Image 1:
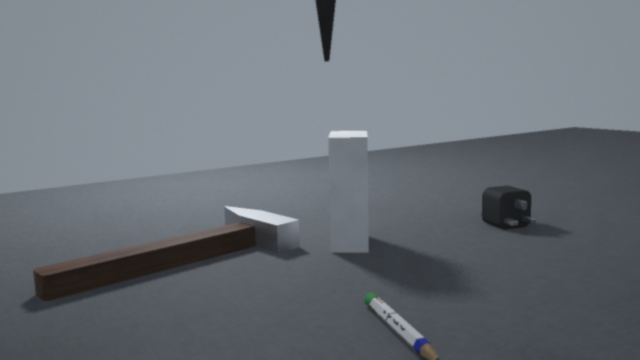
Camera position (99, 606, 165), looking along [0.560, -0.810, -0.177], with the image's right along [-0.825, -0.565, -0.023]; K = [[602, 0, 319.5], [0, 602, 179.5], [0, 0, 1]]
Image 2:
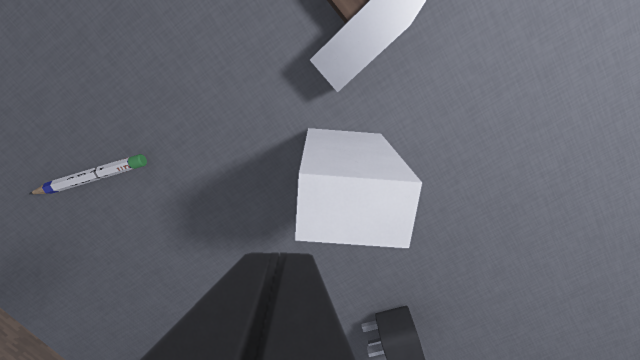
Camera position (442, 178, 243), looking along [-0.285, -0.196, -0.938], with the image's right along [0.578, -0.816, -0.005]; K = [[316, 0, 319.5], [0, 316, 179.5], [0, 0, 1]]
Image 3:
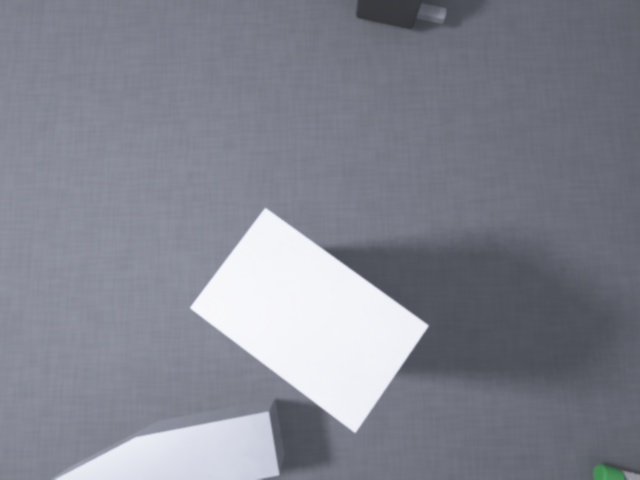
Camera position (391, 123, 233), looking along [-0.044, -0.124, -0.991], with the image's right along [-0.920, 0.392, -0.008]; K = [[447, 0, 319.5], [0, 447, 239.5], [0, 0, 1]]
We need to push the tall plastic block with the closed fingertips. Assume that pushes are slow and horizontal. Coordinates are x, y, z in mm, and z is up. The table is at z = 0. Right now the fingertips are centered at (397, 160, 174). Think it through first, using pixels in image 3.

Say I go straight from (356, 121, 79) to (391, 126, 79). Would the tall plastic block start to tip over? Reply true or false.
Center of mass: (313, 311)
Path: (414, 252) to (327, 304)
The push is 79 mm up, and the edge of the base is 20 mm past the center of mass.
Tipping takes table friction over about 0.3, and most tables have more.
Answer: true
